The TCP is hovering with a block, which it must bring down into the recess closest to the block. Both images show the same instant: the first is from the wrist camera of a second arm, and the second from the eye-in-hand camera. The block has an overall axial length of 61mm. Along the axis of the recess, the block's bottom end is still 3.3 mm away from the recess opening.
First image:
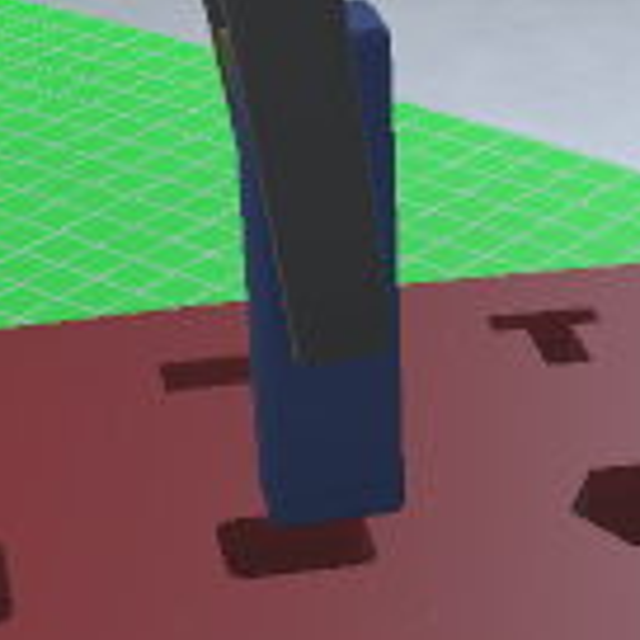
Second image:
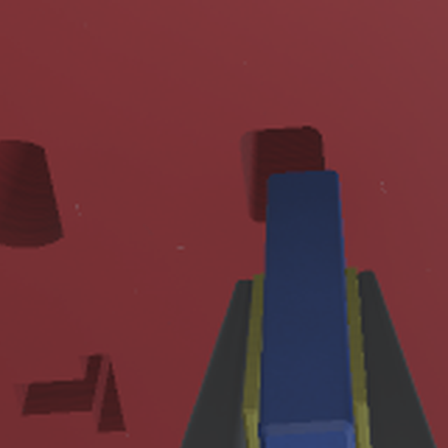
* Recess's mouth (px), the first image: [295, 541]
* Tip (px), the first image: [331, 499]
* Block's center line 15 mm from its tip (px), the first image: [326, 389]
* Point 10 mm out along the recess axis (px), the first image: [293, 469]
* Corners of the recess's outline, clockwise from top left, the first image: [212, 521], [358, 504], [381, 563], [230, 581]
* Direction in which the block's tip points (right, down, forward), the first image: [0.06, 0.75, 0.66]
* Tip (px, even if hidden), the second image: [306, 211]
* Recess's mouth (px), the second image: [284, 175]
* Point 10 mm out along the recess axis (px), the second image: [284, 209]
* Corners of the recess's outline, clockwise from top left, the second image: [237, 131], [321, 125], [329, 218], [249, 224]
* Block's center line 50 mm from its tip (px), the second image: [309, 418]
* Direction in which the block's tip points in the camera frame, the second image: [-0.01, -0.52, 0.85]
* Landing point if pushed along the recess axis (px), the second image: [306, 199]
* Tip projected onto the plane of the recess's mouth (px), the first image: [331, 523]

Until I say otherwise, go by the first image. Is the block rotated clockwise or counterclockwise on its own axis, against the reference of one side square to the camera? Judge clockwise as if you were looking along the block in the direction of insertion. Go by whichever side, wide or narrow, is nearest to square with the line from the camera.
Counterclockwise

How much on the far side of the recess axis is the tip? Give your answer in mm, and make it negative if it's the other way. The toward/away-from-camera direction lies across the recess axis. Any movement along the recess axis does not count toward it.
+4.0

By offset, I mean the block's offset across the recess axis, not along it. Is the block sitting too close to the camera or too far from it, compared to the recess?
Too far

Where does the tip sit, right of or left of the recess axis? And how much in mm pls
Right, 4.3 mm

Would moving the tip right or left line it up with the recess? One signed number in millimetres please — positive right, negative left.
-4.3

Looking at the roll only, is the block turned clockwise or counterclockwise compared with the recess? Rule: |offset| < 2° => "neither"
neither

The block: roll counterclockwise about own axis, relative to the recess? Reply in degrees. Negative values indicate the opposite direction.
0

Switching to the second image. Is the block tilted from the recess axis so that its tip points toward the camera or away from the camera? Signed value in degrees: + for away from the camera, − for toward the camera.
+1
